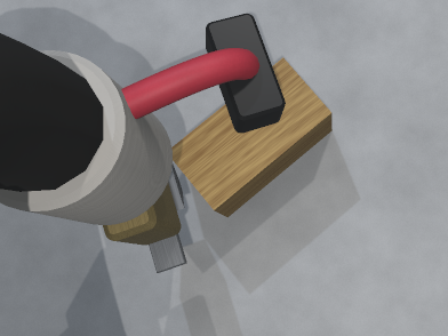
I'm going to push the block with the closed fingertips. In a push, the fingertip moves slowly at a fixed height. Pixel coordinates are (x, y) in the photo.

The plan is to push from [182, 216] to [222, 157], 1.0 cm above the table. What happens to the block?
It slides, and turns clockwise by about 20° (seen from above).

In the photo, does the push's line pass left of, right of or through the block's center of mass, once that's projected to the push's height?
Left of it

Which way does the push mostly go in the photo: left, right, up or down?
up
